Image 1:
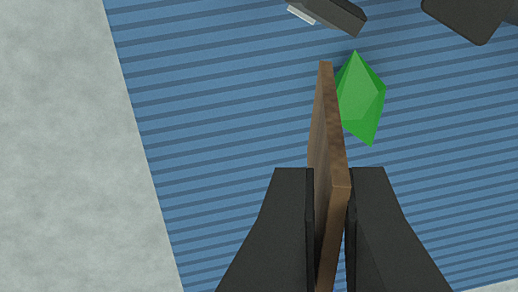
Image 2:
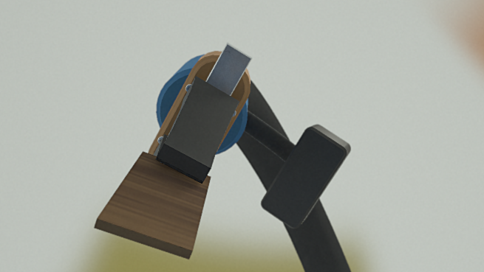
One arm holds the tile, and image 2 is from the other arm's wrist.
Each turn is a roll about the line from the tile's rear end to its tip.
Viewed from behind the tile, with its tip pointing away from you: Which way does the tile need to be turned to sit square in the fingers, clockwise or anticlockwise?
Anticlockwise
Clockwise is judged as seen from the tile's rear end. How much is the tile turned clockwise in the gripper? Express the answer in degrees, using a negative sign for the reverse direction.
+8
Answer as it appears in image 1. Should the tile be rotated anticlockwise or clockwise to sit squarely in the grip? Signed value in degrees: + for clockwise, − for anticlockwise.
-8
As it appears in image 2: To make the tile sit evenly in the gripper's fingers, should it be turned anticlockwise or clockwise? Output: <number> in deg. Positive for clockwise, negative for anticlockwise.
+8
